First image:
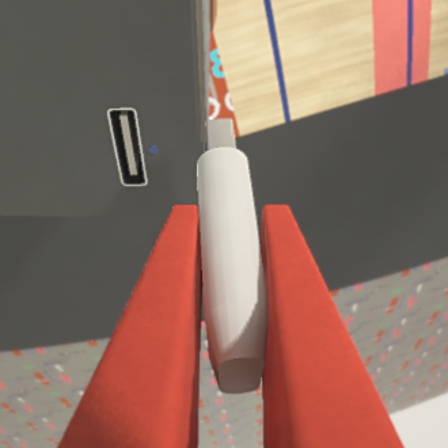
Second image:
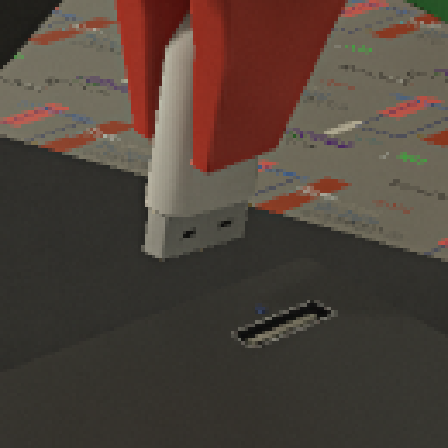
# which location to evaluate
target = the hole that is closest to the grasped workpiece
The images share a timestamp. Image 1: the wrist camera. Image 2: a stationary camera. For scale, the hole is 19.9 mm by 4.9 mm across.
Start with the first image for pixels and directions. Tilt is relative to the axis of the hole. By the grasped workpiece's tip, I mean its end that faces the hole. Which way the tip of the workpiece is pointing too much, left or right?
It points too much to the left.
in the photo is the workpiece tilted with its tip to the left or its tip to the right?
left
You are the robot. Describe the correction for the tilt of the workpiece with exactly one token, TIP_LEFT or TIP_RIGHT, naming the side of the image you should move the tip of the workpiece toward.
TIP_RIGHT
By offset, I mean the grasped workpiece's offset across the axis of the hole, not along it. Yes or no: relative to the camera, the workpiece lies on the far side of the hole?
No
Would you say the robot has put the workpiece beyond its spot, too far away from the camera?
No
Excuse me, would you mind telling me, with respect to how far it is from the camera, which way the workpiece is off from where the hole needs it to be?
Too near the camera
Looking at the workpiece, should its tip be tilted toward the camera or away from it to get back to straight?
away
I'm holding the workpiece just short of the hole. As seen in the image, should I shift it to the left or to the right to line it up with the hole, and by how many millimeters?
To the left, 17.7 mm
